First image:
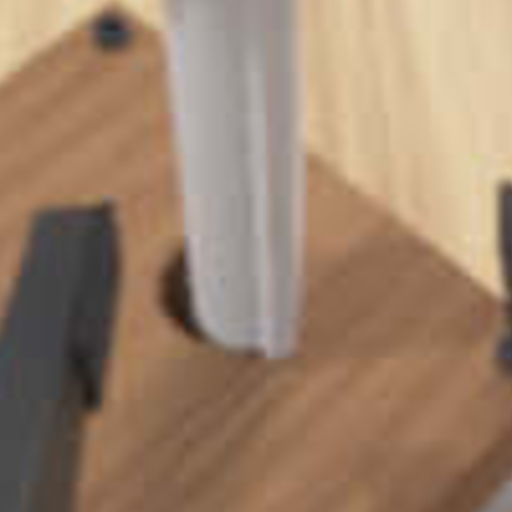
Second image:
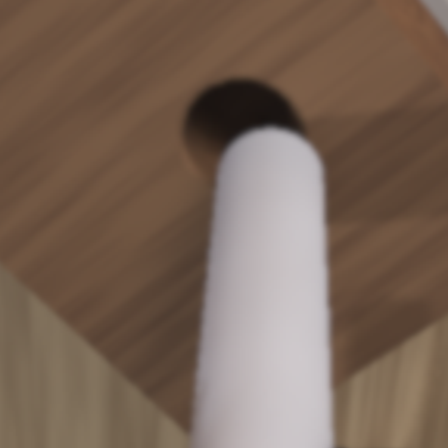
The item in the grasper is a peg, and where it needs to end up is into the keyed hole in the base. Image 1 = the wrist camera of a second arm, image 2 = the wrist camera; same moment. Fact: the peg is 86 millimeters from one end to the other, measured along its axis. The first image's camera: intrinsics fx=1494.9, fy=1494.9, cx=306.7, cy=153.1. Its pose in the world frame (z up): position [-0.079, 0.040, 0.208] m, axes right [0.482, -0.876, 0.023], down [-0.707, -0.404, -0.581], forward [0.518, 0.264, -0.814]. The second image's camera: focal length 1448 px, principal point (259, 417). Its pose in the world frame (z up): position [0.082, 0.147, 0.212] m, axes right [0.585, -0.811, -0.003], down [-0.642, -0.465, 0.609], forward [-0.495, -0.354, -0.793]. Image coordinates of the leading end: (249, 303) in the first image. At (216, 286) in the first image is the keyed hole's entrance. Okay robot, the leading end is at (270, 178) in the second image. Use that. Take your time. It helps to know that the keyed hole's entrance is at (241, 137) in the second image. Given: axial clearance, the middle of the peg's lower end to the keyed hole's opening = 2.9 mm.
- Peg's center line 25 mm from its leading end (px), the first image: (242, 188)
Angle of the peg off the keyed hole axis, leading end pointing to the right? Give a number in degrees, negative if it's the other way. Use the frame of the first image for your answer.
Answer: 1
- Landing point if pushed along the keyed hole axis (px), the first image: (249, 314)
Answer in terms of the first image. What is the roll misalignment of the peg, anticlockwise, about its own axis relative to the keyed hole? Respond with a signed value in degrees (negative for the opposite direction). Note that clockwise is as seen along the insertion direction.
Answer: -16
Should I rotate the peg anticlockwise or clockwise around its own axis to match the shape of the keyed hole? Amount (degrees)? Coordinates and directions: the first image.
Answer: 16° anticlockwise
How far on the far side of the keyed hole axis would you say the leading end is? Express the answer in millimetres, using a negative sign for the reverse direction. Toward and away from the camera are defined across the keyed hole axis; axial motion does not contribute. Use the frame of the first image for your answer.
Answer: -4.5
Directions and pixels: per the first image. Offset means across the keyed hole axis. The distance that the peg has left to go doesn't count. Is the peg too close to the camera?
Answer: Yes.
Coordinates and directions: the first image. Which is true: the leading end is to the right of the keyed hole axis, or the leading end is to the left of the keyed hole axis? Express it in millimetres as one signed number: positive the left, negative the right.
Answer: -4.3
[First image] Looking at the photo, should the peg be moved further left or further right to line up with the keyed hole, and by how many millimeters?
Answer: Further left, 4.3 mm
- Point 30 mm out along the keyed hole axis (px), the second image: (238, 251)
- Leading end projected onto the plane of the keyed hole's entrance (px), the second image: (270, 168)
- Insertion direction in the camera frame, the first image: [-0.02, 0.58, 0.81]
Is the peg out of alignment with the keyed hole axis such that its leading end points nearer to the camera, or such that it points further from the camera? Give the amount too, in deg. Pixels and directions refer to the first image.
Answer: 3° nearer
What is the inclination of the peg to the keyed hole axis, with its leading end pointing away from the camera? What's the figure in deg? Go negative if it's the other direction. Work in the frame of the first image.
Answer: -3
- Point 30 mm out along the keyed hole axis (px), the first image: (210, 159)
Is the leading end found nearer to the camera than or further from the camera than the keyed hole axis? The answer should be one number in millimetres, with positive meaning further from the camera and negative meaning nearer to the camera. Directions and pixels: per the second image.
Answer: 4.7
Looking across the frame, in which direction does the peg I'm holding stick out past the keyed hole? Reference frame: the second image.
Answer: To the right.
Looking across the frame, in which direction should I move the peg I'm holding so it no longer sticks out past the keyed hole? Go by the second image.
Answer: To the left.
